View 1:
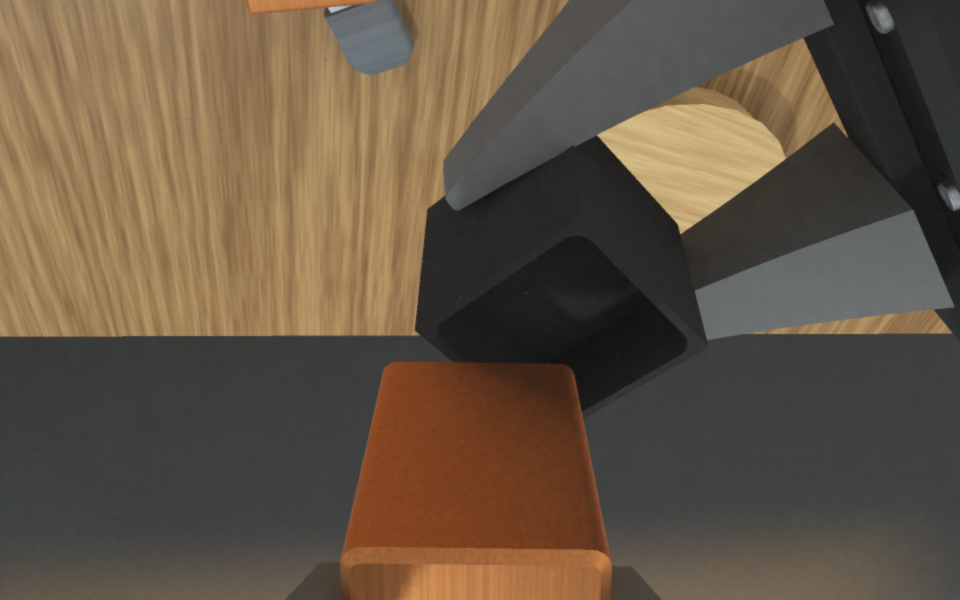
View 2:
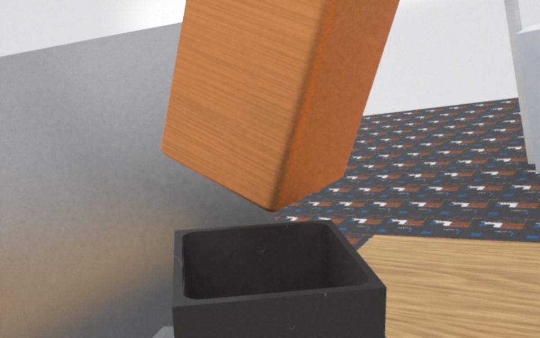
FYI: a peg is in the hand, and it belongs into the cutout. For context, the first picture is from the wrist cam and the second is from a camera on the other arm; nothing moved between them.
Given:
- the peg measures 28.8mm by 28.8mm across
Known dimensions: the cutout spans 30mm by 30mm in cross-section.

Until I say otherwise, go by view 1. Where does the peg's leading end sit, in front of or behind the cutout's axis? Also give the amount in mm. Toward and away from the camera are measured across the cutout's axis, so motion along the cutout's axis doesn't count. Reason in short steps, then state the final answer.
View 1: tip at (477, 443), cutout at (562, 338)
View 2: tip at (254, 167), cutout at (266, 255)
Let g be the gap along the axis, d the offset away from view 1's camera, and s the offset to the right in view 1
s ≈ -13.7 mm
In view 1 it looks 15.3 mm out along the axis: 0.66 g + 0.75 d + 0.05 s = 15.3
In view 2 it looks -2.0 mm across the axis (right is positive): -0.86 d - 0.51 s = -2.0
Solving: g = 12.3 mm, d = 10.5 mm
Final answer: 10.5 mm behind
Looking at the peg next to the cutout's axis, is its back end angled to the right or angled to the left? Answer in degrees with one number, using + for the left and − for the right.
-1
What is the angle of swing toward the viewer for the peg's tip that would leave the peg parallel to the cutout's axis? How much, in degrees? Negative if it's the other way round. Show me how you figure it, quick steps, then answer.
If it were straight, the peg would be seen about 47° from end-on
It's seen about 30° from end-on
Its back end leans 47 - 30 = 17° toward the viewer, so its tip points away from the viewer
Final answer: 17
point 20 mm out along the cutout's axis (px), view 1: (569, 432)
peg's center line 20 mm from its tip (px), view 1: (476, 516)
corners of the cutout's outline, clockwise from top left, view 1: (428, 331), (579, 228), (695, 346), (548, 431)
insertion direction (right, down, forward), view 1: [0.02, -0.63, 0.78]
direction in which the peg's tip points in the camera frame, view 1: [0.00, -0.36, 0.93]
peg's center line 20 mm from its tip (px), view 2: (277, 74)
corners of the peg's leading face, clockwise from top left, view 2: (163, 154), (241, 132), (337, 179), (271, 213)
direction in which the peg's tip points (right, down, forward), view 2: [-0.23, 0.89, 0.39]
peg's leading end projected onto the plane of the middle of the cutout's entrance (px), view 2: (255, 223)
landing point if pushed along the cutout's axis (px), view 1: (479, 388)
